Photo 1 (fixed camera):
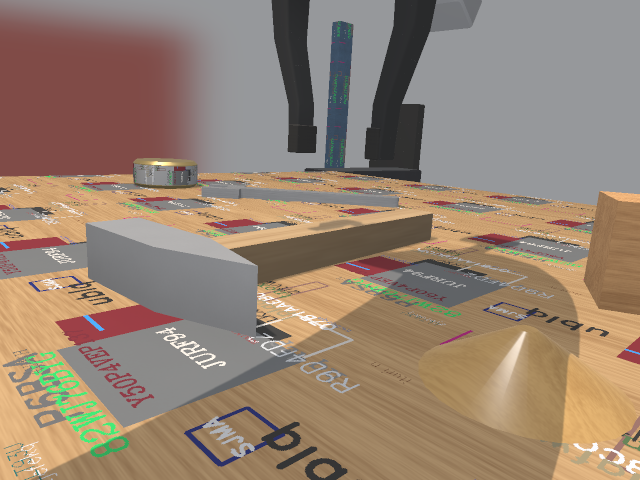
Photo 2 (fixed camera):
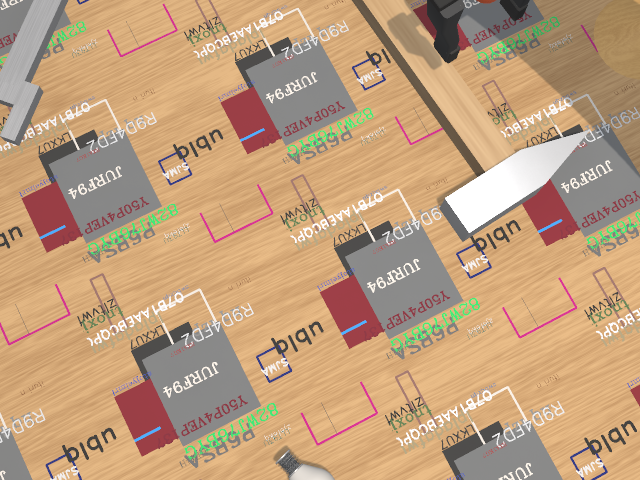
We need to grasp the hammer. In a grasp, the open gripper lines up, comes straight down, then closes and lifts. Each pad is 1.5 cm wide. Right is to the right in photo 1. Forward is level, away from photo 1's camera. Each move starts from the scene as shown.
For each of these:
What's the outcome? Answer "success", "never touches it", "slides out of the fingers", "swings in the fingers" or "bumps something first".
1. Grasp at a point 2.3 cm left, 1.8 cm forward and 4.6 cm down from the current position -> never touches it
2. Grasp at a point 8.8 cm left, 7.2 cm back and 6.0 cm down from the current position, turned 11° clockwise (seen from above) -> bumps something first
